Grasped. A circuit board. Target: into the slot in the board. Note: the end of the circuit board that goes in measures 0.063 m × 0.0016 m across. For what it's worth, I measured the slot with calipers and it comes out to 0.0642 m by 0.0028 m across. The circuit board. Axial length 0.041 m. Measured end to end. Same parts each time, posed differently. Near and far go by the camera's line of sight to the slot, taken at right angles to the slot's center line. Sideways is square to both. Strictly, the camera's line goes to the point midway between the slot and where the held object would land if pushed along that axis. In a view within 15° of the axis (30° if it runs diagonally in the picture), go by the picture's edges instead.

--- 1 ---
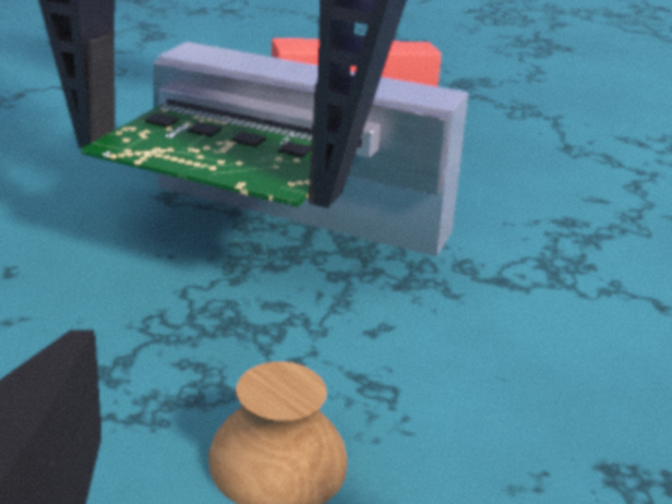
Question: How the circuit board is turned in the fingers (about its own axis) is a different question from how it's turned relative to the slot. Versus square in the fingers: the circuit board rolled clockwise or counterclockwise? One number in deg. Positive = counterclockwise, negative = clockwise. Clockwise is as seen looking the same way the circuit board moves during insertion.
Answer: 0
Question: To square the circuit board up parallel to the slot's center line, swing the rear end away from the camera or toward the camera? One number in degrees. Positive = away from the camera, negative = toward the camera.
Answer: 0
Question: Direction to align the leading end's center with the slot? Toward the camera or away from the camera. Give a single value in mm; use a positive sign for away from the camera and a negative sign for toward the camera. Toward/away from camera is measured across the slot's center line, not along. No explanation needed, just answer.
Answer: 0.0
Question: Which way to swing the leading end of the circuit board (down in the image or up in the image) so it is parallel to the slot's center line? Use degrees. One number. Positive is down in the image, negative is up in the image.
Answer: 0
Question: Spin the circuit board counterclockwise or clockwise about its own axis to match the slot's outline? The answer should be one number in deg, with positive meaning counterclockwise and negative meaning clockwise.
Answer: 0

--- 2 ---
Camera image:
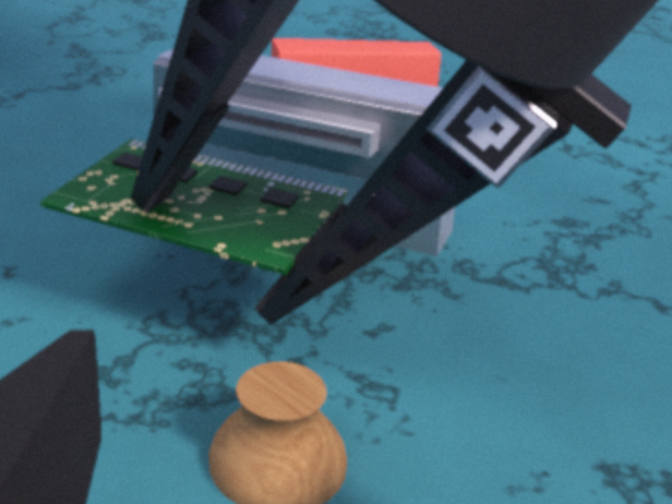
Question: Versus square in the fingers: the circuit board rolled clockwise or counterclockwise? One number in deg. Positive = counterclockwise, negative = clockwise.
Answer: 30
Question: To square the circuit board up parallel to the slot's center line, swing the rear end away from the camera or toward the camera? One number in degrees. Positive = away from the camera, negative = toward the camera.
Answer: 0
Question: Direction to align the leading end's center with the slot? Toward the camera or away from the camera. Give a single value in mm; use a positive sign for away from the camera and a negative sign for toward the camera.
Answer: 4.2
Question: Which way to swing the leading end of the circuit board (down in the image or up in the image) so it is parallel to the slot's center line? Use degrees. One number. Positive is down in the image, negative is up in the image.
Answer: 2
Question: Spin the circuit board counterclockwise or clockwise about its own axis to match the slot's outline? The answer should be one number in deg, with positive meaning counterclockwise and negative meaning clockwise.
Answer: 1

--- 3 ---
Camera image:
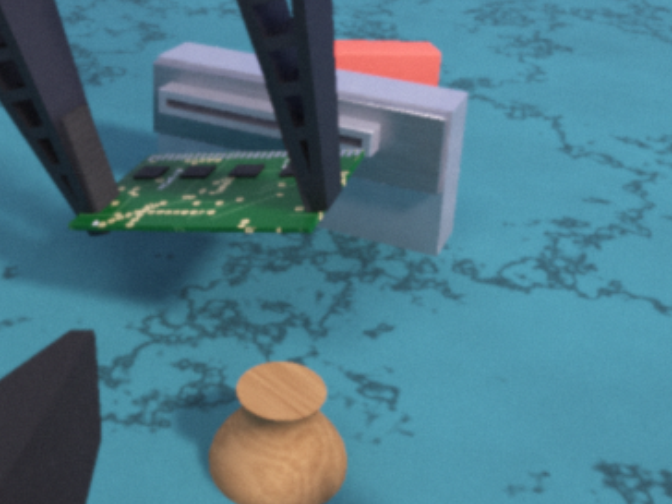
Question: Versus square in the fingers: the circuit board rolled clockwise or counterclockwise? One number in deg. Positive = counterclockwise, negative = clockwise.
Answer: -6
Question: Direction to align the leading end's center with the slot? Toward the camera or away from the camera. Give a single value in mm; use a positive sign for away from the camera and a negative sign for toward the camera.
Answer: 8.2
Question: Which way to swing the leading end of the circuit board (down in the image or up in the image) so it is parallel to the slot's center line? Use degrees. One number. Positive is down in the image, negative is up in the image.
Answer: 5
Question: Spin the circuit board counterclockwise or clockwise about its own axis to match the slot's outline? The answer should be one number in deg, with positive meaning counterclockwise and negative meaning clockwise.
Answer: -13

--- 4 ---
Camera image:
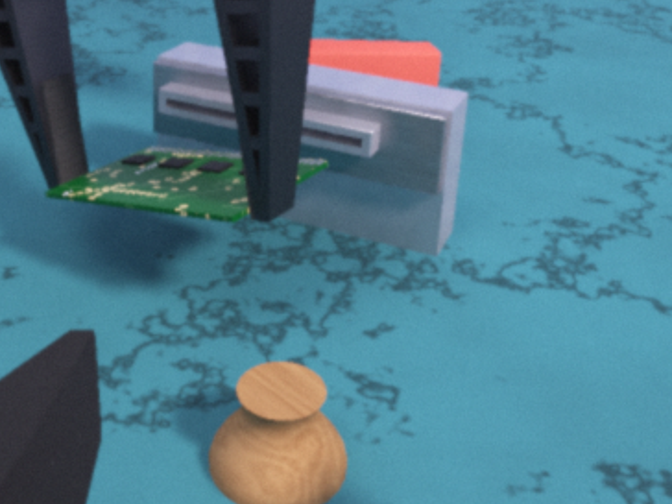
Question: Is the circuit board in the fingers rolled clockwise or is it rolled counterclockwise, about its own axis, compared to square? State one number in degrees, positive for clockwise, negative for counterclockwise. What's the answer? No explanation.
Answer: 0
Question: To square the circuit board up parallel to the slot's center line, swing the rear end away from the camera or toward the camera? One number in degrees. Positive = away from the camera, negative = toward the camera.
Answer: -7
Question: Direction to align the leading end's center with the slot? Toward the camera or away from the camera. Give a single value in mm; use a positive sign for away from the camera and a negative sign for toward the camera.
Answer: -2.3
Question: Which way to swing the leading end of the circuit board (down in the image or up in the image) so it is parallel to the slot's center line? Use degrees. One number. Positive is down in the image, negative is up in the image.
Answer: -7
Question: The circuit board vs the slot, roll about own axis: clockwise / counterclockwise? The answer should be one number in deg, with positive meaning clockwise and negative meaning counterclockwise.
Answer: -12

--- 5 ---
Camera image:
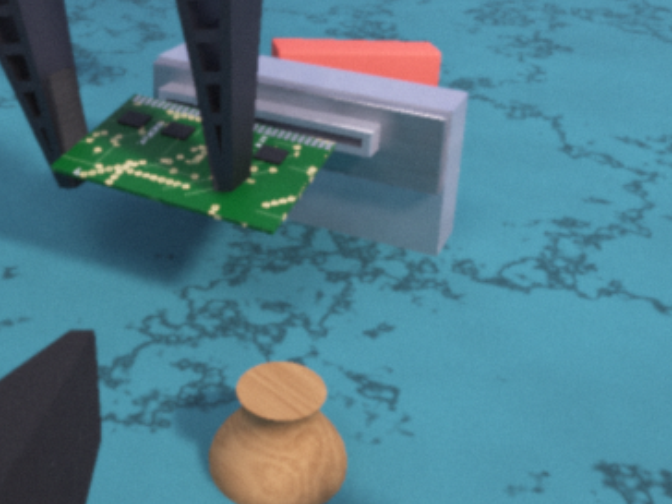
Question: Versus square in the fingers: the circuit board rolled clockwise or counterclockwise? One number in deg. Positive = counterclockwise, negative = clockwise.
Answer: -15
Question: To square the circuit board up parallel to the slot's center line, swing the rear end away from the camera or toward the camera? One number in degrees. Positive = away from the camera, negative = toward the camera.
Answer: -7
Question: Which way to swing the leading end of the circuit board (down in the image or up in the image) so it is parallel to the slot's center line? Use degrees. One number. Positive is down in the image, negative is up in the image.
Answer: 8
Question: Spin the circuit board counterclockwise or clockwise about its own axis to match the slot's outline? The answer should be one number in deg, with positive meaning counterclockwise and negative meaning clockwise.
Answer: 2

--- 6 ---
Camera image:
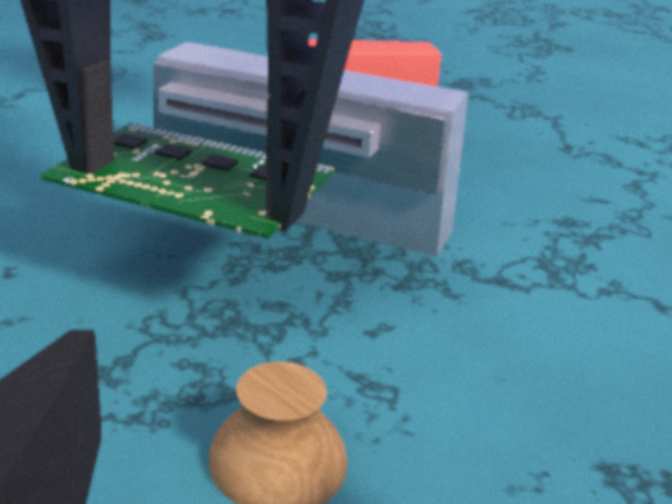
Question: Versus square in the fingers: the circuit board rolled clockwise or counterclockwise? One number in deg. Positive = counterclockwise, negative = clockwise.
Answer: -2
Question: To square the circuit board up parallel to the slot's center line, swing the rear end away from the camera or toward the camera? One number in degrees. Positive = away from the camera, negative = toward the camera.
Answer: 0
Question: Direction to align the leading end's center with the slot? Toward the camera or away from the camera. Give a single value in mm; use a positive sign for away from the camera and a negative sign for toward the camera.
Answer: -0.4
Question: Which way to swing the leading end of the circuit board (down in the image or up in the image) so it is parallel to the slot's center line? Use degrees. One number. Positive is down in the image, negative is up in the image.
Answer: 0
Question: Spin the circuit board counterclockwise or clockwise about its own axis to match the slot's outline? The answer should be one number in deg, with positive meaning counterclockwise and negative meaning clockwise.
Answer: 0

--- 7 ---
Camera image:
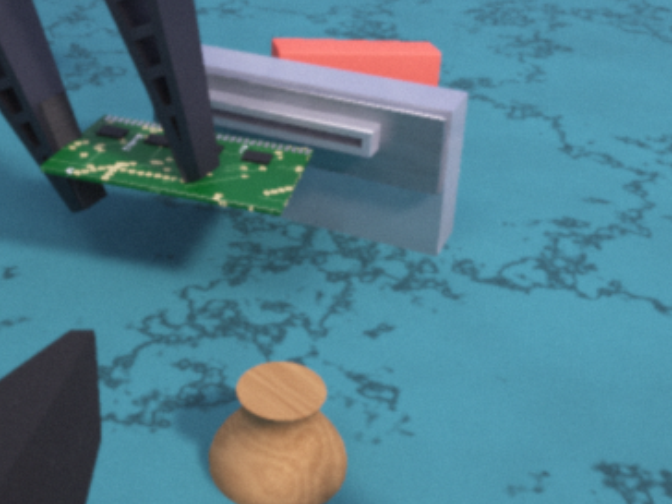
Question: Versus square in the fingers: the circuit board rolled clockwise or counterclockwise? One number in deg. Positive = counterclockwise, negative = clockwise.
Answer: -29
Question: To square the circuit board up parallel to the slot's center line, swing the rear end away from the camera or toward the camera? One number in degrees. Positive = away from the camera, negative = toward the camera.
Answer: 9
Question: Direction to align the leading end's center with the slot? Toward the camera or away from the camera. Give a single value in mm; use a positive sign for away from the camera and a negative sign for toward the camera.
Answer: -10.5
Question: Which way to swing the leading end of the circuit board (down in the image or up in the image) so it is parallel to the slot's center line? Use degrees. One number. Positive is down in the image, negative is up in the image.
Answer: 7
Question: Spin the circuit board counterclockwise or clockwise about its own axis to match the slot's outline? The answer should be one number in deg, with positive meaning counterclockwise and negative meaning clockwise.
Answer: 2

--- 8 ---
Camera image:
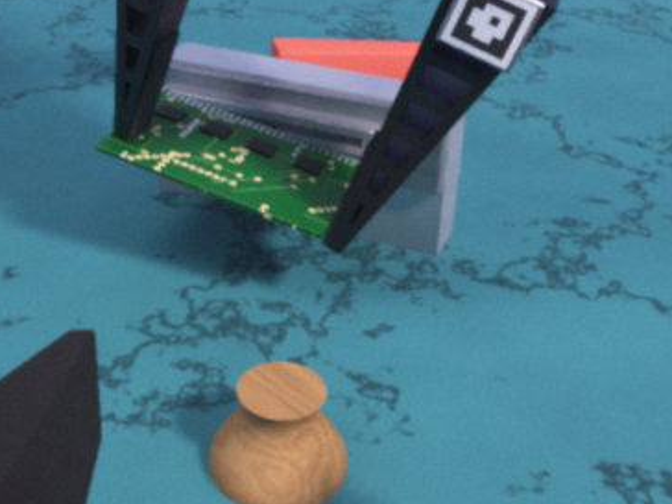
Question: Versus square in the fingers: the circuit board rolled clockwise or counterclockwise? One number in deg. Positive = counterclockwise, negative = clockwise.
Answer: 7
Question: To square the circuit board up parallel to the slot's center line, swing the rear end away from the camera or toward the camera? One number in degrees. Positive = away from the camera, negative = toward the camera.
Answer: 1
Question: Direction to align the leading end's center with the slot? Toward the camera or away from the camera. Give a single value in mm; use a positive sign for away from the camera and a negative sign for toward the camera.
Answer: 2.1
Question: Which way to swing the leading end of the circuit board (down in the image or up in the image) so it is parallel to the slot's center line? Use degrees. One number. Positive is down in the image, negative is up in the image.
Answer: 6
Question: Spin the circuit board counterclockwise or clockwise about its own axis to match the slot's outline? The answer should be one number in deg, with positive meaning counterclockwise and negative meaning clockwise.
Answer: 12
